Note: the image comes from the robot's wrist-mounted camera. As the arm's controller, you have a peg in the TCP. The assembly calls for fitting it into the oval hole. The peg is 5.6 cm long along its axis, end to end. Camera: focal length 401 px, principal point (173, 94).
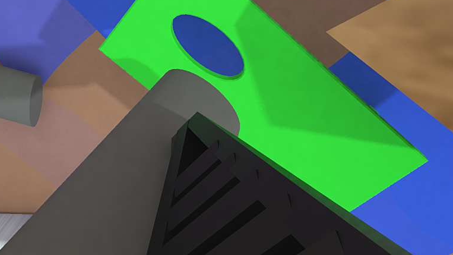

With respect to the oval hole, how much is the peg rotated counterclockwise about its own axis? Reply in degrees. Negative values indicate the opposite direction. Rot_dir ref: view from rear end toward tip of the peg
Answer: +1

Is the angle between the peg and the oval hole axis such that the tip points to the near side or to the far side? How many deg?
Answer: Far side, 4 degrees

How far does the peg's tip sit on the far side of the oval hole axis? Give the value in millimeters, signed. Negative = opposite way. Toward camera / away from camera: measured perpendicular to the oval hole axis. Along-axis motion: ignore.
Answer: +6.7

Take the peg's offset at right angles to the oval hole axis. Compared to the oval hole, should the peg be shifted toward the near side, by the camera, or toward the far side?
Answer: Toward the near side, 6.7 mm.

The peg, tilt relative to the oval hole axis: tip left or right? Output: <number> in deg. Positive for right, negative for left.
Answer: +5

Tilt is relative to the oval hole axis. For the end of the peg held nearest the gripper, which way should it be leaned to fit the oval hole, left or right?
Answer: right

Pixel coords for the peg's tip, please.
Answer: (201, 103)

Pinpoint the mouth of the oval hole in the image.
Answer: (207, 48)

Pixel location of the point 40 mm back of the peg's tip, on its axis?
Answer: (134, 233)

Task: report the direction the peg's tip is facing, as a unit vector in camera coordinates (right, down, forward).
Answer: [0.25, -0.33, 0.91]

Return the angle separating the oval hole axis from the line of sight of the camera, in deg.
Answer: 20 degrees

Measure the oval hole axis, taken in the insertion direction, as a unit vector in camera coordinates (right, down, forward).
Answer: [0.17, -0.43, 0.89]

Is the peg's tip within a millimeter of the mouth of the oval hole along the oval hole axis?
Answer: No

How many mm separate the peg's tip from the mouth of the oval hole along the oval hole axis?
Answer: 13.3 mm

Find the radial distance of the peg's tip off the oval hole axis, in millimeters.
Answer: 7.0 mm
